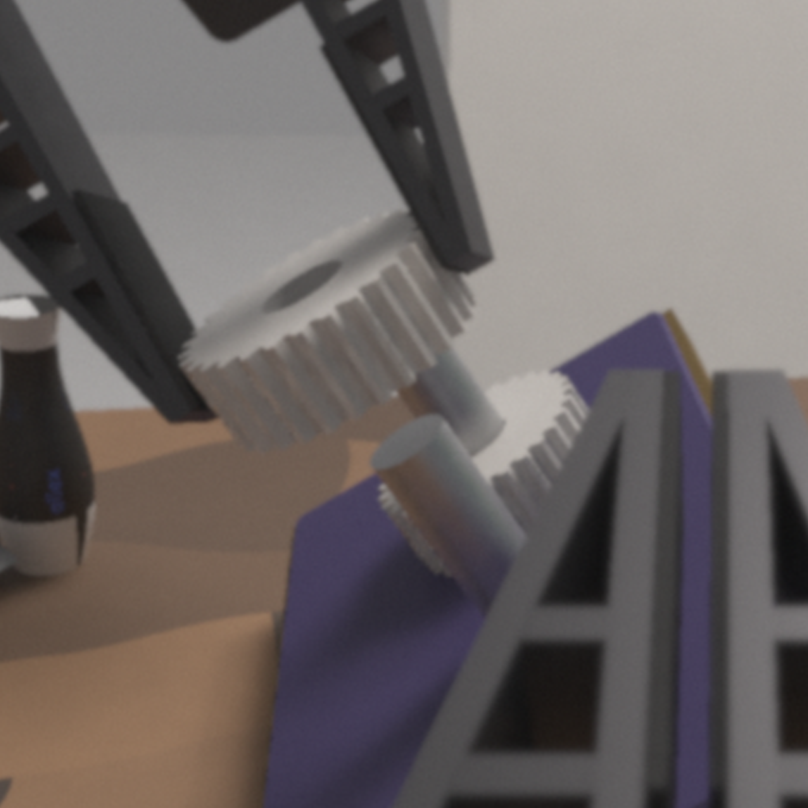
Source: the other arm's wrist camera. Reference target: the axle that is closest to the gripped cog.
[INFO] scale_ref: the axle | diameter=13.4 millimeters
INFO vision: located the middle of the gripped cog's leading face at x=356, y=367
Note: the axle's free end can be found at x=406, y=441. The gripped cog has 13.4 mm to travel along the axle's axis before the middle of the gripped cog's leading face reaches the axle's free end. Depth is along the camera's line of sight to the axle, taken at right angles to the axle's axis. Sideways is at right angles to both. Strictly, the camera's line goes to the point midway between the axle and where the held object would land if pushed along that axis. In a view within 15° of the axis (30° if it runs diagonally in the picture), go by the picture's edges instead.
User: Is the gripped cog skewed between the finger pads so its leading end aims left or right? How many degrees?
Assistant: Left, 2°
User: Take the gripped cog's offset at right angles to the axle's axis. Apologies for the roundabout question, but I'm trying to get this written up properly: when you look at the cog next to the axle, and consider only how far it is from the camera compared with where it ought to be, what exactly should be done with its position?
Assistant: Move it closer to the camera
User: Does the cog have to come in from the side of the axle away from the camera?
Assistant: Yes
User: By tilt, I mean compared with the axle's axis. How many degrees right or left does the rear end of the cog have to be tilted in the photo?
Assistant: 2° left.
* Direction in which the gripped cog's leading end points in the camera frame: [0.44, 0.78, 0.45]
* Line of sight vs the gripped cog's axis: 72°
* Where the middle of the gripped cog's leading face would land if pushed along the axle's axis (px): x=404, y=433
